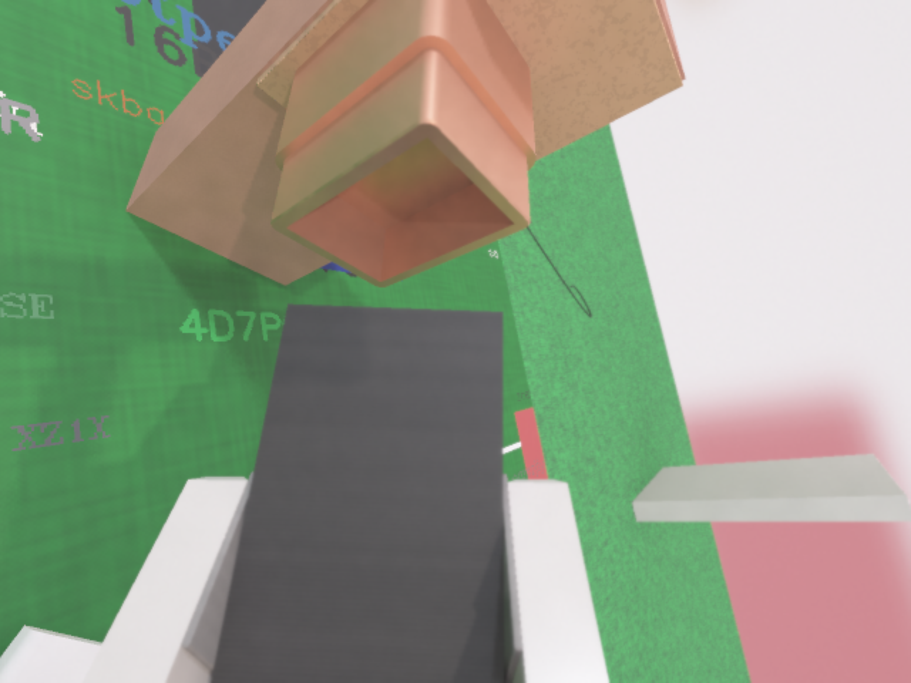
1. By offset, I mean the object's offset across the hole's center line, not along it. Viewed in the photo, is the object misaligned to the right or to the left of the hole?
Right
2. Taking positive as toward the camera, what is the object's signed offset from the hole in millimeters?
-2.1 mm
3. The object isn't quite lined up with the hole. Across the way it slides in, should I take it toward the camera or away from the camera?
toward
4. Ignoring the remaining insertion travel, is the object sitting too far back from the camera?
Yes.
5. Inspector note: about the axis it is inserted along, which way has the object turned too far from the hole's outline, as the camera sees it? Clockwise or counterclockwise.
clockwise
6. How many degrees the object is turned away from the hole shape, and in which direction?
38° clockwise
